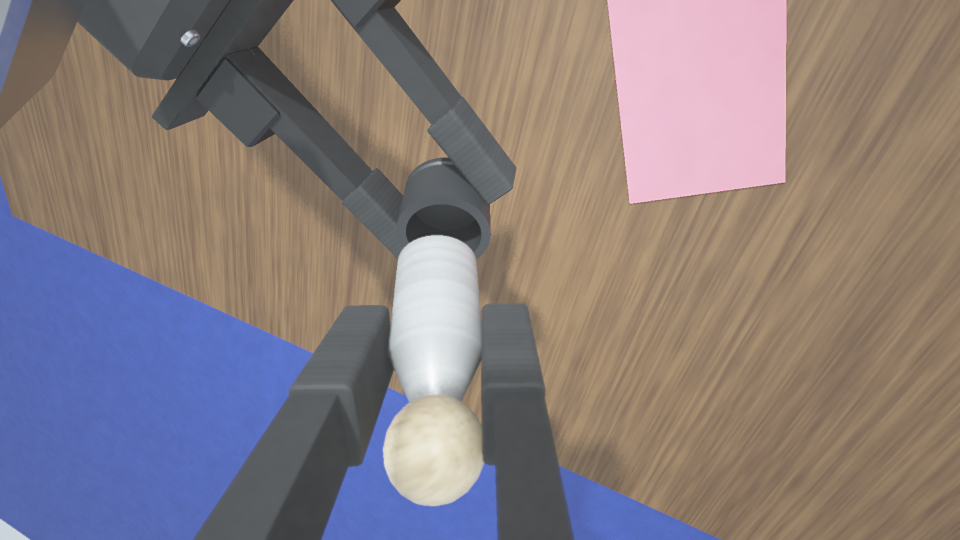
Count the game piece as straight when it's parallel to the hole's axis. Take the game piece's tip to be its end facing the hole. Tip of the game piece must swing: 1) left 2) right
2

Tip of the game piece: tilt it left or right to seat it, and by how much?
Right by 4°

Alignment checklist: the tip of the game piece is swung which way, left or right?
left

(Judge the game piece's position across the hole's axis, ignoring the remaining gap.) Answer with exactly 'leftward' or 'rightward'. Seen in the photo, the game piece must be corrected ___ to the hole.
rightward

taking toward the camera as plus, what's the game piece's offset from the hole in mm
+5.9 mm

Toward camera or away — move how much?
5.9 mm away from the camera.
